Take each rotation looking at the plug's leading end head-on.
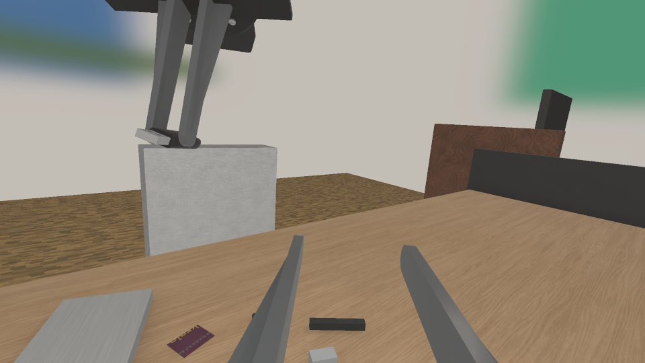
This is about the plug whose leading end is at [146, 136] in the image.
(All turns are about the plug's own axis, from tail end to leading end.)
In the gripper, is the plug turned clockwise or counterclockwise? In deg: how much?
clockwise, 18 degrees

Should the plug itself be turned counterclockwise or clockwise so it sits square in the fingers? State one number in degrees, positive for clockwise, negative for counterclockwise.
-18
